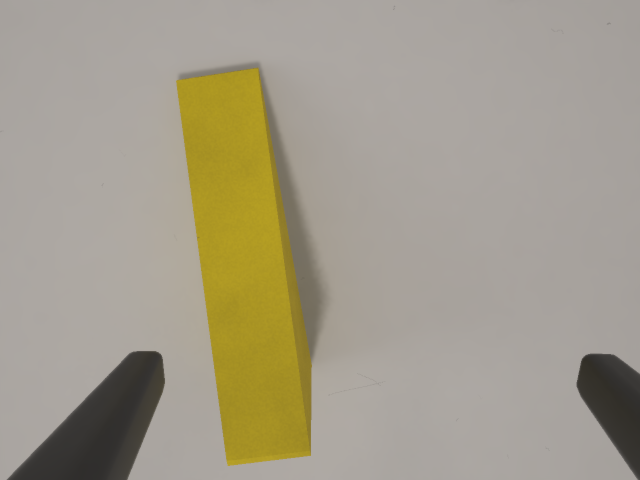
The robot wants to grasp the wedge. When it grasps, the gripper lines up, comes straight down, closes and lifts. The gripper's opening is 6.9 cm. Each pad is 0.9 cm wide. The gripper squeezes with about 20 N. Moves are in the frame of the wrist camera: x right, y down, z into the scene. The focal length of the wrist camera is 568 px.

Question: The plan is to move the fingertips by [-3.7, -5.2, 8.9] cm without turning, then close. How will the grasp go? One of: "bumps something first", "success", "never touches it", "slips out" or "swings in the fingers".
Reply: success

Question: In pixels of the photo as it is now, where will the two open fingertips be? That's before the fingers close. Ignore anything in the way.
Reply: [125, 144] and [339, 147]
